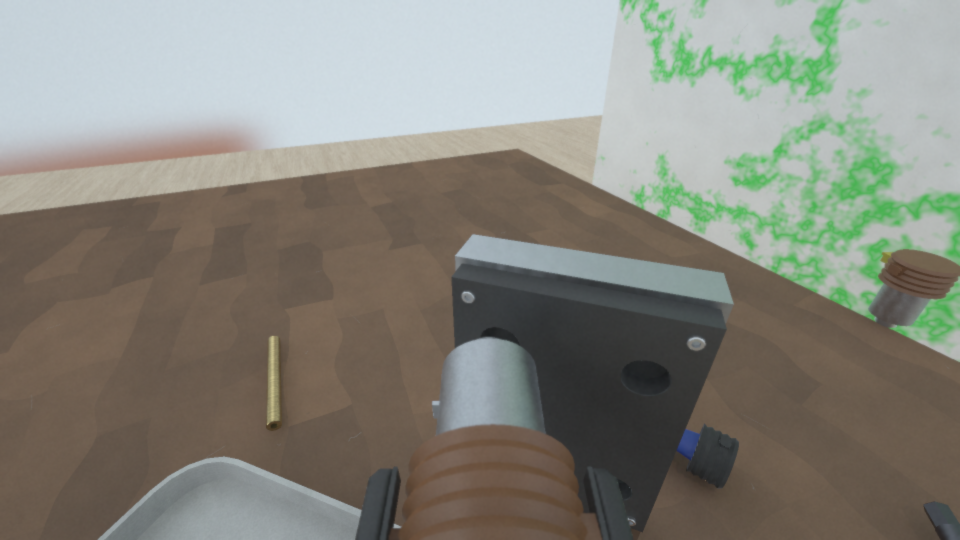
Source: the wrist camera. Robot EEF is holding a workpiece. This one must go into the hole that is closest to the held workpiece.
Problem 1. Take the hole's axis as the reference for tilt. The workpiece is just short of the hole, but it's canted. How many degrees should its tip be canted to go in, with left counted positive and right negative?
-20°
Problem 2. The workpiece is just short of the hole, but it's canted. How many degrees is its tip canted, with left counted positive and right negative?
+20°
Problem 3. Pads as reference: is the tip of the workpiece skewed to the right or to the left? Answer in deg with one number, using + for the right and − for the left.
0
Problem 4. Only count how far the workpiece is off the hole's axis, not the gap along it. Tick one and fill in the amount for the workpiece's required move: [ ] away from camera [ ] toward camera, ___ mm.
Away from camera, 6 mm
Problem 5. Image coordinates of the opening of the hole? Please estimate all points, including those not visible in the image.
(499, 344)
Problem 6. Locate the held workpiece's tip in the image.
(488, 352)
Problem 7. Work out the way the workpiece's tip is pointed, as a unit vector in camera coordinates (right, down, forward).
[0.00, -0.58, 0.81]
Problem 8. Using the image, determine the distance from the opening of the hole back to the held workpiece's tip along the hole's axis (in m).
0.011
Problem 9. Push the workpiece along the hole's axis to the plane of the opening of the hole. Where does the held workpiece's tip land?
(500, 327)
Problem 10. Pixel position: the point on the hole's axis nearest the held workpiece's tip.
(488, 369)
